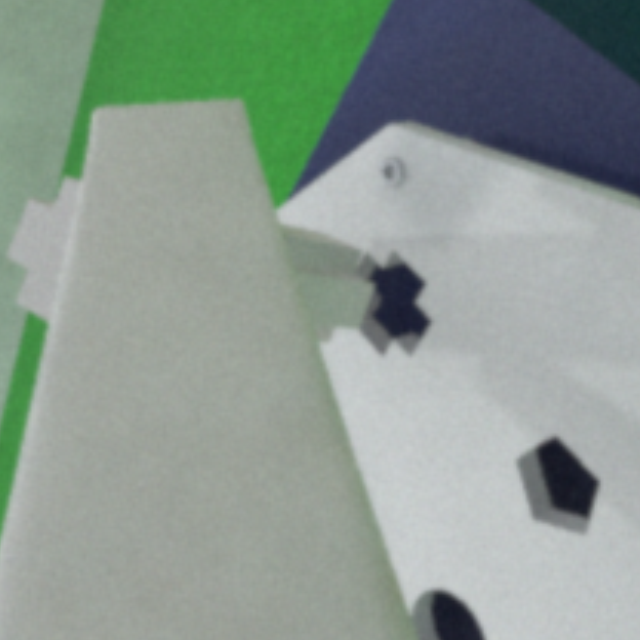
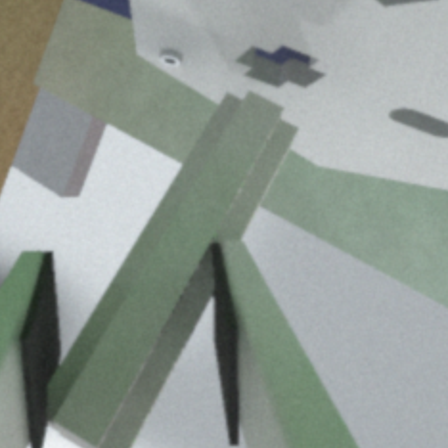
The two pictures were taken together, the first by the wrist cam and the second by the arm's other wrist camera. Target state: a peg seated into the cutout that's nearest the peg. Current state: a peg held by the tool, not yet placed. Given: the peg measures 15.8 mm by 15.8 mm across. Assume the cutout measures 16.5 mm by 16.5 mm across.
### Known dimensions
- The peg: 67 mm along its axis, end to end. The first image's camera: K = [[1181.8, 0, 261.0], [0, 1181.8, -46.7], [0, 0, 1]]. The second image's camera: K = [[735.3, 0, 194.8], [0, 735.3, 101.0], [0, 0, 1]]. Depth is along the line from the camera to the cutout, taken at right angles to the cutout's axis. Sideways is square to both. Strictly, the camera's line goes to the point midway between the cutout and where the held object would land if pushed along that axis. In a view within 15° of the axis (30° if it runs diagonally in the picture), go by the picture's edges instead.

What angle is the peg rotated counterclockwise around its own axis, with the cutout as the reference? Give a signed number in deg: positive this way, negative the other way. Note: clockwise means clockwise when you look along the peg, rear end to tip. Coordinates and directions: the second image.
+20
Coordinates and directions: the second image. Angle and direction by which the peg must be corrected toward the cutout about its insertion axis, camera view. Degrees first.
20° clockwise
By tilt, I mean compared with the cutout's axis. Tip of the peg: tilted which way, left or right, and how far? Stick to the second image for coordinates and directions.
17° to the right
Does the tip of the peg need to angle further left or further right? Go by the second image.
Further left
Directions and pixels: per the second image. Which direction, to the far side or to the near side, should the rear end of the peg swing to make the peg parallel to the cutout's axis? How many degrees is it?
10° to the far side
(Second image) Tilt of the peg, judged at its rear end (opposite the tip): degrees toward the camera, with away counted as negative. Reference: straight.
10°
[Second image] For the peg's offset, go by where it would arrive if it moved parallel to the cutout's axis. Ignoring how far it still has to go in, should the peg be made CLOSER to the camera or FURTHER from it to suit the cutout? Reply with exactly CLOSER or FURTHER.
CLOSER
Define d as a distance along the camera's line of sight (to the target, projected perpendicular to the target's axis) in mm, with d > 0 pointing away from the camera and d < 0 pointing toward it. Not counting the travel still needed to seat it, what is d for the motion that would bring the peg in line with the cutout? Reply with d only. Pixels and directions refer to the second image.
-6
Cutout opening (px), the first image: (388, 303)
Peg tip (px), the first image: (327, 287)
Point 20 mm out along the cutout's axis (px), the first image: (307, 326)
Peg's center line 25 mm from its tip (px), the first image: (247, 276)
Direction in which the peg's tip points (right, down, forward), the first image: [0.51, 0.29, 0.81]
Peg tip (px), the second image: (259, 119)
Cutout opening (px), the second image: (280, 67)
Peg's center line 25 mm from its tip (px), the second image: (202, 220)
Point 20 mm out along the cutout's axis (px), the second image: (264, 161)
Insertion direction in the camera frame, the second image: [0.19, -0.90, 0.40]
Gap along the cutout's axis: 9 mm
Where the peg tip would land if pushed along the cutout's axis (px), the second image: (266, 79)
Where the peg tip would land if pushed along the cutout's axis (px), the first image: (362, 278)
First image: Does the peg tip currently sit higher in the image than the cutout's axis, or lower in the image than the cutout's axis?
Higher
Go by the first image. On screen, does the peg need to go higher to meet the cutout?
No
